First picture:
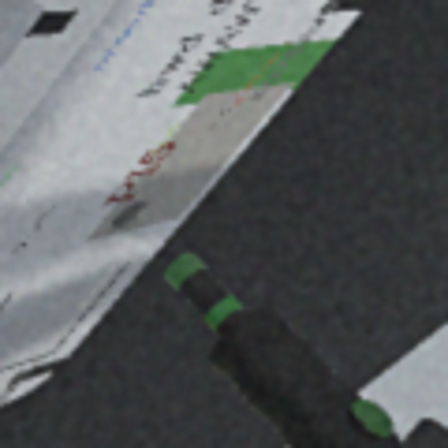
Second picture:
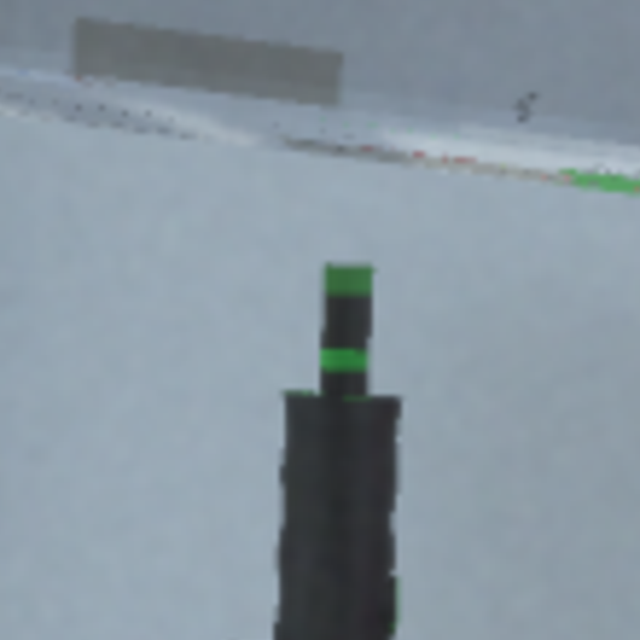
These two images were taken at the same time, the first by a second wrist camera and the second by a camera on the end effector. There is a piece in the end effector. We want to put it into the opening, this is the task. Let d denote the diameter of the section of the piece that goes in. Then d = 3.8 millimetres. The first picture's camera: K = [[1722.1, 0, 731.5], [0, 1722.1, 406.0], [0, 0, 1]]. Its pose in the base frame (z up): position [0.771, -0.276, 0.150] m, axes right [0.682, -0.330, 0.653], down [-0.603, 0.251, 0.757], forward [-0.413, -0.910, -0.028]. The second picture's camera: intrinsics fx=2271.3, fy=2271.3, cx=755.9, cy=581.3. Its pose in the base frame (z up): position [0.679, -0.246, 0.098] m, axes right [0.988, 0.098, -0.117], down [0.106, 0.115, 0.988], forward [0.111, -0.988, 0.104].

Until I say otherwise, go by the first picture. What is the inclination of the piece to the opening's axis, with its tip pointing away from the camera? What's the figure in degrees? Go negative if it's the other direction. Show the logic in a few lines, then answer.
If it were straight, the piece would be seen about 73° from end-on
It's seen about 72° from end-on
Its tail end leans 73 - 72 = 1° closer to the camera, so its tip points farther from the camera
So: 1
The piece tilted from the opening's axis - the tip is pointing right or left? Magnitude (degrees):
Left, 2°
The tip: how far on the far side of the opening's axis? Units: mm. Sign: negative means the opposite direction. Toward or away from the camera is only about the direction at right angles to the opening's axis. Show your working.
The first picture: tip at (178, 264), opening at (129, 214)
The second picture: tip at (349, 264), opening at (323, 145)
Let g be the gap along the axis, d the offset away from the first picture's camera, and s the offset to the right in the first picture
s ≈ 0.6 mm
In the first picture it looks 7.1 mm out along the axis: 0.95 g + 0.32 d = 7.1
In the second picture it looks 2.8 mm across the axis (right is positive): -0.5 d + 0.87 s = 2.8
Solving: g = 9.0 mm, d = -4.6 mm
So: -4.6
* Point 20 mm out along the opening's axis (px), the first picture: (247, 353)
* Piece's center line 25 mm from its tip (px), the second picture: (335, 583)
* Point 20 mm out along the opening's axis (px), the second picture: (298, 398)
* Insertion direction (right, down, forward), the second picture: [0.12, -0.99, -0.10]
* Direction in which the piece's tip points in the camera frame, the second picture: [0.06, -0.99, -0.11]
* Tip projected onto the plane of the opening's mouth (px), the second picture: (360, 147)
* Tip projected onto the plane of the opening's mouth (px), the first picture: (123, 200)
